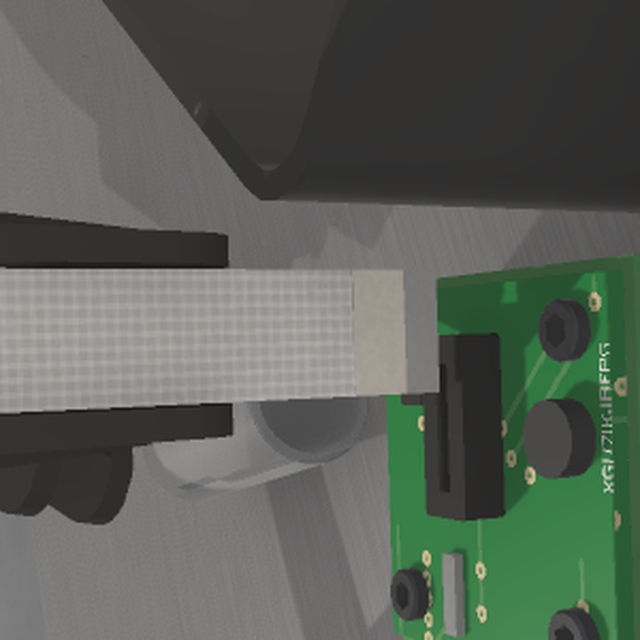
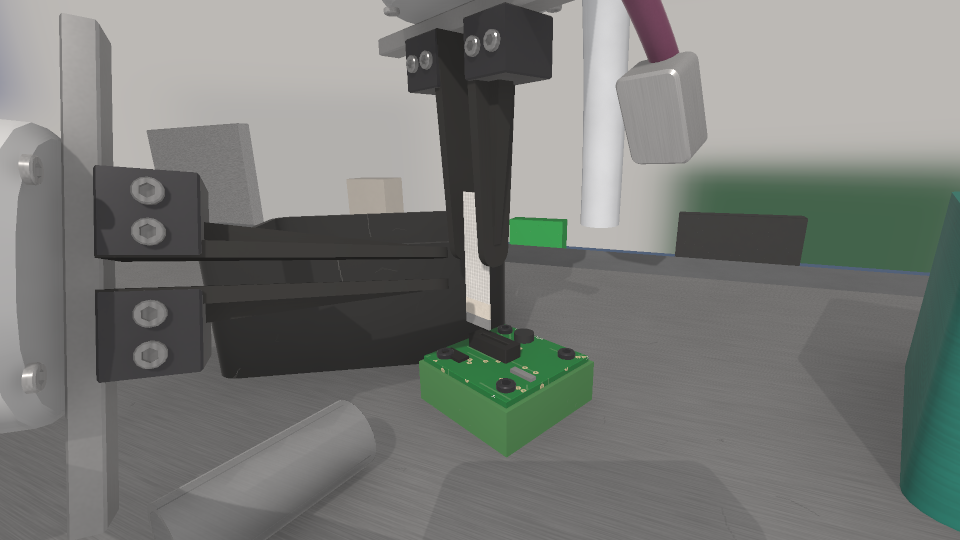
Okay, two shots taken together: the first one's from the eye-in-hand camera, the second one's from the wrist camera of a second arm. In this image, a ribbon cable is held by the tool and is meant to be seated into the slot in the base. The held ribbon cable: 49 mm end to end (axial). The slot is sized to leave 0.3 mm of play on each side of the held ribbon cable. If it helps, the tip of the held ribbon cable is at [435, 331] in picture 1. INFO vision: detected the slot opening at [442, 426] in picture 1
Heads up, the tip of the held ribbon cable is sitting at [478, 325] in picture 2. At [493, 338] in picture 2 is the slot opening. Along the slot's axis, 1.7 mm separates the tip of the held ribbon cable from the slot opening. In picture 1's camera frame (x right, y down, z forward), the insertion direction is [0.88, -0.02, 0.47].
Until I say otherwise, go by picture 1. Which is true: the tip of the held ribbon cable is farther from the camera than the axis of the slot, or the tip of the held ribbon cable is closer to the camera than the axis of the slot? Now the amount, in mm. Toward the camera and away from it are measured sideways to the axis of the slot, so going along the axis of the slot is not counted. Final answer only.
closer, 1.9 mm

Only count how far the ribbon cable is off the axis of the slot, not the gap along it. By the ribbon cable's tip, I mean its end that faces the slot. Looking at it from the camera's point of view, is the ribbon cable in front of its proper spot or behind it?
front

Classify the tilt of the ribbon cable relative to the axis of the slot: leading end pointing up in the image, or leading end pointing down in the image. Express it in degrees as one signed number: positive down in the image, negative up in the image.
0

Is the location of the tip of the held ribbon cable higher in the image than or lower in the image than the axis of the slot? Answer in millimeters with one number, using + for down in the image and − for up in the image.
-10.1

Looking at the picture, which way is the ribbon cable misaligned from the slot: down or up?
Up
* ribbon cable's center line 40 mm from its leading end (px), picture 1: [61, 339]
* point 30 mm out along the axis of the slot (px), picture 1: [178, 442]
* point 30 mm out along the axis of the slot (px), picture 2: [492, 257]
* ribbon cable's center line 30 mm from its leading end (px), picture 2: [476, 247]
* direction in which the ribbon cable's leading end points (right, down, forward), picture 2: [0.02, 0.96, 0.27]
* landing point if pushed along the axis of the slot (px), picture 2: [478, 329]
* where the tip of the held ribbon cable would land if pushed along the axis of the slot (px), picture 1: [448, 331]
